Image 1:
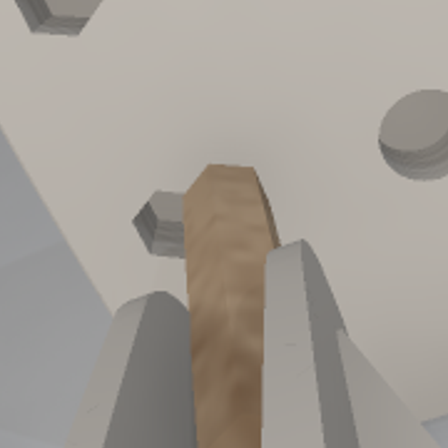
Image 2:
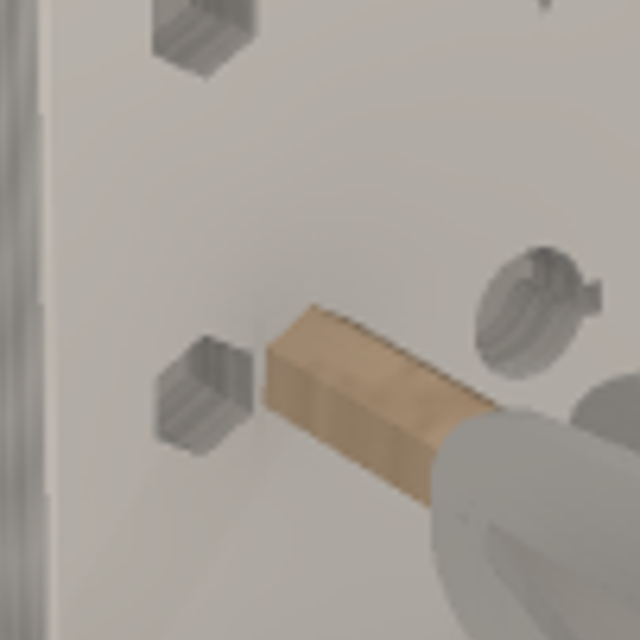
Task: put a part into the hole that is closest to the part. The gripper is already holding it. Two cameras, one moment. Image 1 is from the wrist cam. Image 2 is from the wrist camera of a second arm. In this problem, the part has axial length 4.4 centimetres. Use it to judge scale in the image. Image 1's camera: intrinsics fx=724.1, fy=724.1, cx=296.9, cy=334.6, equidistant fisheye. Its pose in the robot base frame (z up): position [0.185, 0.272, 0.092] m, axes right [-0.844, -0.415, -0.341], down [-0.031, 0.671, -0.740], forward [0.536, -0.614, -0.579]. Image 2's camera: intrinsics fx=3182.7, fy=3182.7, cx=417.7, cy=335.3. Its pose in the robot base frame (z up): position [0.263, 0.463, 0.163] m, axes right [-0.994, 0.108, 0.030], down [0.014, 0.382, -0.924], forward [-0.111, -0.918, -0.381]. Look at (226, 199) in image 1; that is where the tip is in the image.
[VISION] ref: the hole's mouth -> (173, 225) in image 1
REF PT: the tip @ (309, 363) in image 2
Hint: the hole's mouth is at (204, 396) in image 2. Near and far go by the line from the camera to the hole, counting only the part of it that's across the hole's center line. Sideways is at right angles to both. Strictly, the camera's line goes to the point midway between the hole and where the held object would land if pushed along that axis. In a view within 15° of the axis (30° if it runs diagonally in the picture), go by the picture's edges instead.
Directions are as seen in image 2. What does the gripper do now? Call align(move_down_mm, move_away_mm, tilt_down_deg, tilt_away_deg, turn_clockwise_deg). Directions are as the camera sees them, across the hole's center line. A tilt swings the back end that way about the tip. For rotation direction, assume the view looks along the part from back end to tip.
align(7.2, -5.6, 0, -6, 0)
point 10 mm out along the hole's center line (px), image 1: (167, 263)
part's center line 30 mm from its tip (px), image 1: (250, 348)
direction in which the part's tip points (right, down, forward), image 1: [-0.16, -0.62, 0.77]
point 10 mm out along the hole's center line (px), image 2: (267, 436)
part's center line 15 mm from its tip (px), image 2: (420, 429)
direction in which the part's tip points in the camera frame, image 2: [-0.65, -0.37, 0.67]
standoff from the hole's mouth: 3.2 mm
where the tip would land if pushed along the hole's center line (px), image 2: (288, 351)
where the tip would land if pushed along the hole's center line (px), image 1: (226, 189)

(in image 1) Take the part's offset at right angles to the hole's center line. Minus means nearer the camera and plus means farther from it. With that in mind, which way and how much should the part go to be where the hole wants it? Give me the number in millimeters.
+6.4 mm

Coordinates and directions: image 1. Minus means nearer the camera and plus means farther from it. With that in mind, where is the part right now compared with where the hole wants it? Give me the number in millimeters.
-6.4 mm
